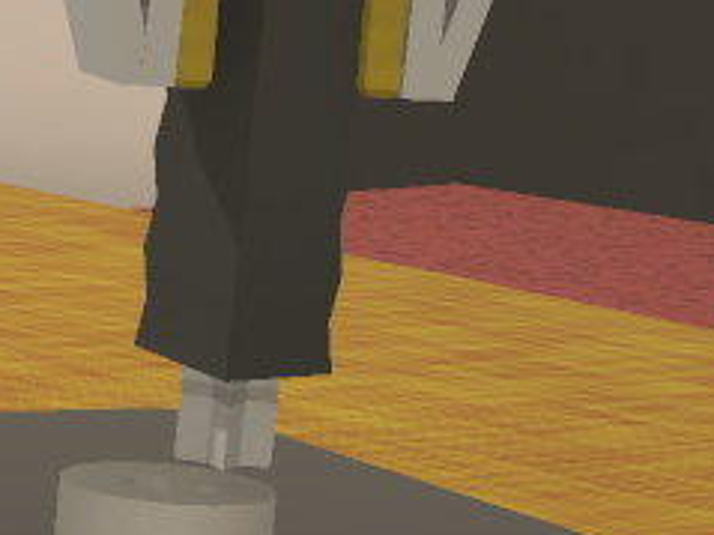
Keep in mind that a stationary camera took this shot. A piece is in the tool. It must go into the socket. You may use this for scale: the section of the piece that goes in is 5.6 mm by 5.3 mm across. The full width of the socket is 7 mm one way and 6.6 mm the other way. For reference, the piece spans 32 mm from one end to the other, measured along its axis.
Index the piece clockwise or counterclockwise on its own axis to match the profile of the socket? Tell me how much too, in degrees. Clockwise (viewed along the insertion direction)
clockwise, 2.7 degrees
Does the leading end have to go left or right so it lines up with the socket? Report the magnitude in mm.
left, 2.9 mm
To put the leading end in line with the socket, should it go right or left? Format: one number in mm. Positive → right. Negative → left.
-2.9
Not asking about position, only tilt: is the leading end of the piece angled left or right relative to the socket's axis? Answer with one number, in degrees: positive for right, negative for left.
-1.0
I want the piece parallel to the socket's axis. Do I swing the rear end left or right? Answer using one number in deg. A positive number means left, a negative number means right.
1.0
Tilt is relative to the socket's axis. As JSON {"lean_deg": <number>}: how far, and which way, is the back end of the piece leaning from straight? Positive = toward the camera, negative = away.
{"lean_deg": 4.2}
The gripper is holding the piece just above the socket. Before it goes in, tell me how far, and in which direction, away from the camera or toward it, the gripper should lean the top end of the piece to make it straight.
4.2 degrees, away from the camera
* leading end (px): (221, 459)
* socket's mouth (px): (168, 483)
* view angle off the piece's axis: 75.7 degrees
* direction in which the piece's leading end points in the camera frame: [-0.09, 0.98, 0.15]
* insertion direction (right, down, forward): [-0.08, 0.99, 0.08]
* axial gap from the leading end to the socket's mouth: 1.5 mm
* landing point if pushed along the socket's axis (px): (219, 484)
